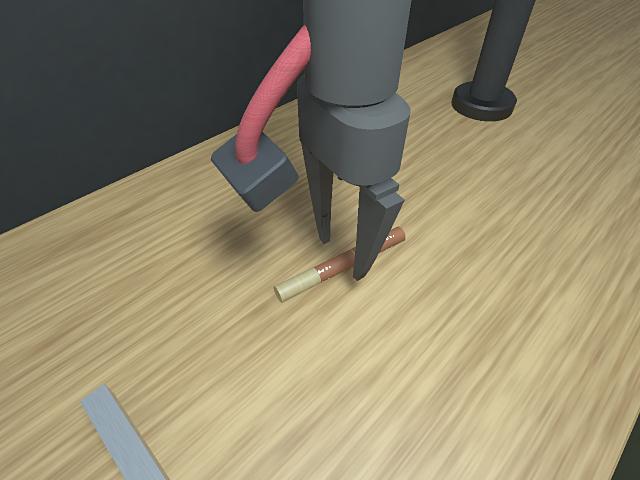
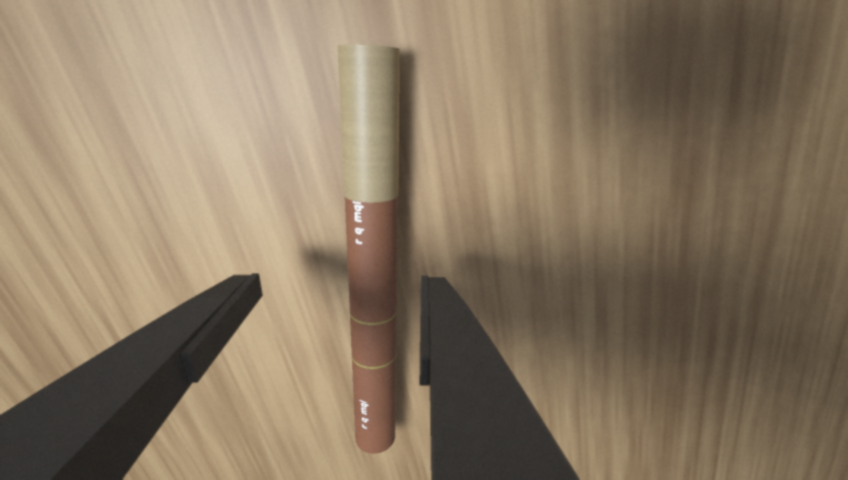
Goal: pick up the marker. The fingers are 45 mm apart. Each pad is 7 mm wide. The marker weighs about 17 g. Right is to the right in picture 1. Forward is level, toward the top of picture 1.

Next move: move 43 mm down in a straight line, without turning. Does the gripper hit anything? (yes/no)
yes
